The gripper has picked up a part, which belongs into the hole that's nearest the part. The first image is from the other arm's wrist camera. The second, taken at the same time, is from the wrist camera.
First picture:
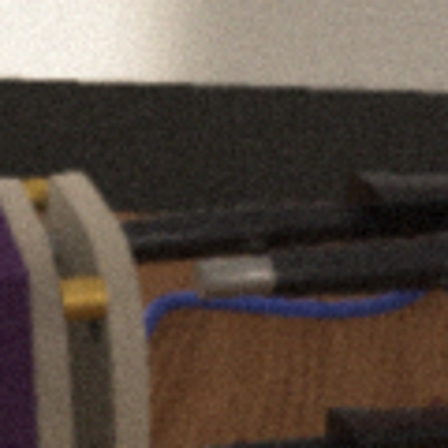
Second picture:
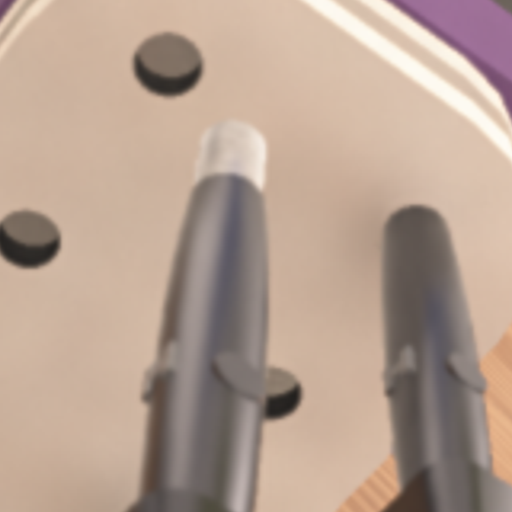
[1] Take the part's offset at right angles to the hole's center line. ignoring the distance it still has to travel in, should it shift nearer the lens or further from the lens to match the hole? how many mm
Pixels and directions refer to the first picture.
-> nearer the lens, 4 mm

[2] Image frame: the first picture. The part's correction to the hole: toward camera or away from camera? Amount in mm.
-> Toward camera, 4 mm.

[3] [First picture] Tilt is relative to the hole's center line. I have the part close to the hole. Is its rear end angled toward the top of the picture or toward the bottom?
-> Bottom

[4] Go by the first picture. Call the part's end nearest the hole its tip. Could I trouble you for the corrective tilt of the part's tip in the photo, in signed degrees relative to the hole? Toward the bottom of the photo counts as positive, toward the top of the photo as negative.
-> +2°

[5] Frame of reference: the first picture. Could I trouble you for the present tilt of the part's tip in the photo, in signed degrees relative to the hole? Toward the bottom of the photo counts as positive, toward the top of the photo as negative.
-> -2°

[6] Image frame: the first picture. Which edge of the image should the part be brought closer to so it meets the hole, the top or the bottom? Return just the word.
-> bottom

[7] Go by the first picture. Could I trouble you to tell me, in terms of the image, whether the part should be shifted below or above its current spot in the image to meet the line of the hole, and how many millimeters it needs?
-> Below, 4 mm

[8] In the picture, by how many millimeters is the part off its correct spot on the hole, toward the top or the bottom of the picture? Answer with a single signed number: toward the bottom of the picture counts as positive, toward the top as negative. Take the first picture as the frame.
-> -4 mm
